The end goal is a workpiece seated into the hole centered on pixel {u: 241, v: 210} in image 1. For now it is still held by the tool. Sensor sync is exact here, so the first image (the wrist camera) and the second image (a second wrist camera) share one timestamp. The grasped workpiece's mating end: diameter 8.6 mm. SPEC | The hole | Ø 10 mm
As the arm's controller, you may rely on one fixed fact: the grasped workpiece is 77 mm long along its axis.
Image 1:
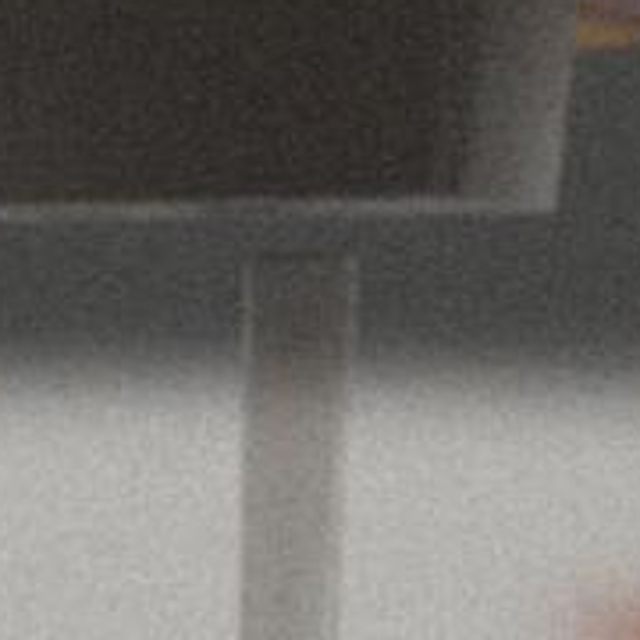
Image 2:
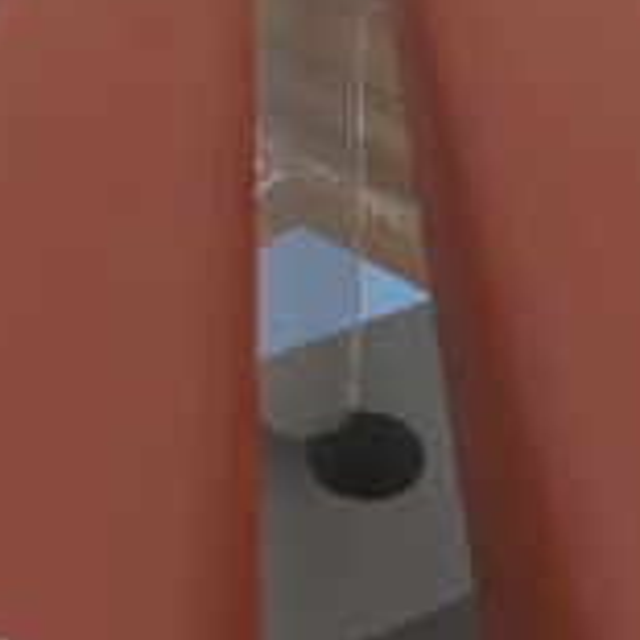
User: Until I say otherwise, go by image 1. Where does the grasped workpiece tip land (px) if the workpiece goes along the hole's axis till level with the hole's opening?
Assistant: [303, 211]

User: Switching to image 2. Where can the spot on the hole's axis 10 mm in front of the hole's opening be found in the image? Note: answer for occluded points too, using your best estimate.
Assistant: [366, 347]

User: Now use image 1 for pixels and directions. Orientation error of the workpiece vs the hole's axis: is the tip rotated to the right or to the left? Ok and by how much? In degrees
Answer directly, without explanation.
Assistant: 0°

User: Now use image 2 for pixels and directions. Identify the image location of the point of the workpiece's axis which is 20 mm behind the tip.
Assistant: [306, 196]

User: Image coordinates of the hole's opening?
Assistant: [364, 454]

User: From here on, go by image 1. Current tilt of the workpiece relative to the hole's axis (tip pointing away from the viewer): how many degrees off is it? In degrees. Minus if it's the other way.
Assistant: 4

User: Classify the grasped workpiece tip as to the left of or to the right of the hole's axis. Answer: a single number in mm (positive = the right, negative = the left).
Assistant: 5

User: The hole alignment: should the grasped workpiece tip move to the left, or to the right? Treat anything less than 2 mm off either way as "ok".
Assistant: left

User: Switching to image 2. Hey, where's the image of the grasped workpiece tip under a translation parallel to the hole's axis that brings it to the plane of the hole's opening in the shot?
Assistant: [303, 432]

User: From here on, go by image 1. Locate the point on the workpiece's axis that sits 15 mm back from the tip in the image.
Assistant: [294, 459]

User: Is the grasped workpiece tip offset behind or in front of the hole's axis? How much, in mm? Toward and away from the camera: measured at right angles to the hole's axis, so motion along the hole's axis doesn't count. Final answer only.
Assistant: behind, 3 mm

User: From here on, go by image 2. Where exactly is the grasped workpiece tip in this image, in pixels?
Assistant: [303, 399]

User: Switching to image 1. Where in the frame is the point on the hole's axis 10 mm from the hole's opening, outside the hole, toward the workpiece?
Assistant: [238, 355]

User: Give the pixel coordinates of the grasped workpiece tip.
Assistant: [301, 257]

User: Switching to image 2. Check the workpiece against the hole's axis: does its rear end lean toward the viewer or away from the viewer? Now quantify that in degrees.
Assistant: toward, 4°

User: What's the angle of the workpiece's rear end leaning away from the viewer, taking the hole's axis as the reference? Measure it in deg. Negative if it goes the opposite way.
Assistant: -4
